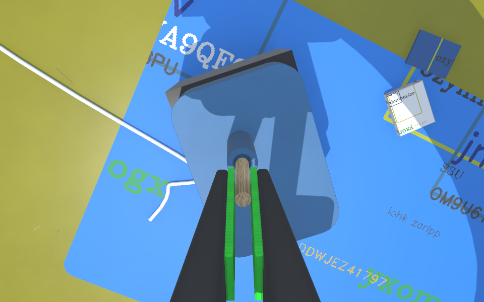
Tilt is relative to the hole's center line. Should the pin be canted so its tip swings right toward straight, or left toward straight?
Left
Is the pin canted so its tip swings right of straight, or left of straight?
Right
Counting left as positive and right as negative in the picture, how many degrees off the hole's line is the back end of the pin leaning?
2°
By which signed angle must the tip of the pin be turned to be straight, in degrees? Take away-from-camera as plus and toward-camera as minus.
+4°
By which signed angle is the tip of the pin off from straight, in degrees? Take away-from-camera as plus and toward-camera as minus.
-4°
